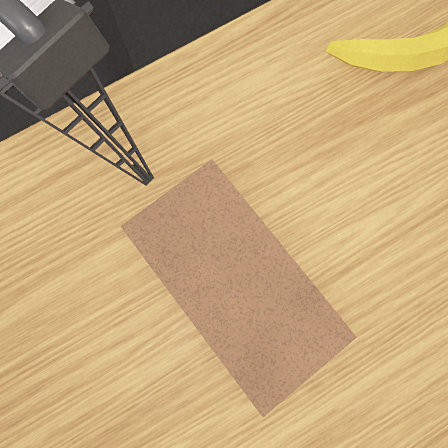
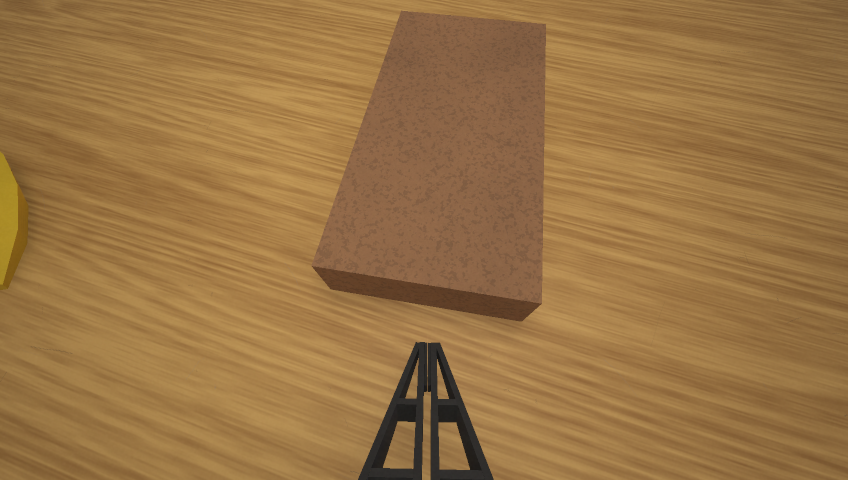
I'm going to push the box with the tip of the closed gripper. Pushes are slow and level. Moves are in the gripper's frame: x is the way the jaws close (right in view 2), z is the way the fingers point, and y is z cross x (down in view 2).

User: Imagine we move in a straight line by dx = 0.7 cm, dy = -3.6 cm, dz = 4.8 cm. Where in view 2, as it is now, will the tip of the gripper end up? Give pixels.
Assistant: [442, 221]

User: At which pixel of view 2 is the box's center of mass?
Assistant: [451, 140]

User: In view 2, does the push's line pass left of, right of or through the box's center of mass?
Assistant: Through it

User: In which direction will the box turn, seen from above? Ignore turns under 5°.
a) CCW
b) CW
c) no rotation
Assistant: c
